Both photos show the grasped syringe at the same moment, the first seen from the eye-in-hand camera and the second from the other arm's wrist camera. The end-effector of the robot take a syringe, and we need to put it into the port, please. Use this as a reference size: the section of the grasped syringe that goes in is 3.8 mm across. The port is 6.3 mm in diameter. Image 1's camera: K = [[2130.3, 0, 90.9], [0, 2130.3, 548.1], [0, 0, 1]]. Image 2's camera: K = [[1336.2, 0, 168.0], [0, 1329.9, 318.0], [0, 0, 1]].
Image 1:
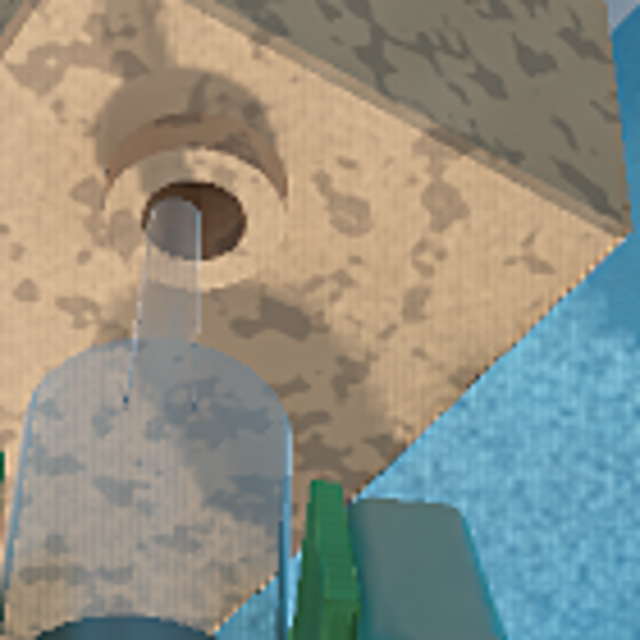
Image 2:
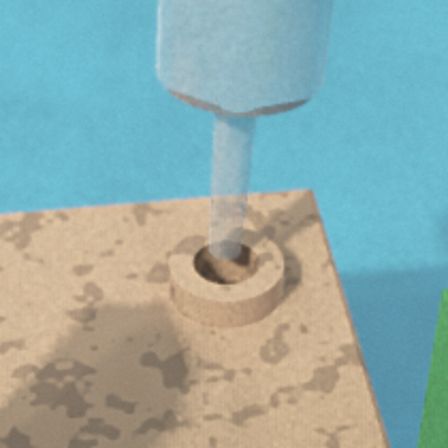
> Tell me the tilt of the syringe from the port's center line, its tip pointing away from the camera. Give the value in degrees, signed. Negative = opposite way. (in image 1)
4
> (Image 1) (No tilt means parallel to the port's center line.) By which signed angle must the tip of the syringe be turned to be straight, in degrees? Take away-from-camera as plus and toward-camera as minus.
-4°
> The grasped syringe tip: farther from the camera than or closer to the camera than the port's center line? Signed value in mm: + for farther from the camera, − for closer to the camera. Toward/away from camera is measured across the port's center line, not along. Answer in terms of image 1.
-1
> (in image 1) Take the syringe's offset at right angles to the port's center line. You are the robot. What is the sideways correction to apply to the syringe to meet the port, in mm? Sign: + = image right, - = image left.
+1 mm
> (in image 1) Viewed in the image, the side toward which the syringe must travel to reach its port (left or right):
Right
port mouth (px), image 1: [194, 221]
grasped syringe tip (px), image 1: [175, 219]
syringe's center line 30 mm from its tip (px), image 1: [144, 583]
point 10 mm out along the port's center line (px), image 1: [183, 336]
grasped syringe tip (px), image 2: [224, 249]
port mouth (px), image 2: [226, 262]
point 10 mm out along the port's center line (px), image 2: [227, 178]
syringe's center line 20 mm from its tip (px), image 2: [240, 66]
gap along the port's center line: 1 mm
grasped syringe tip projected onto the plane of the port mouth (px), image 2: [224, 254]
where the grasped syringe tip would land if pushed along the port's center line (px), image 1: [176, 212]
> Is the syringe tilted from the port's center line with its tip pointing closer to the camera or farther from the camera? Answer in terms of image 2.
closer
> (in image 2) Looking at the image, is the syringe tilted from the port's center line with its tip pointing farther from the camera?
no
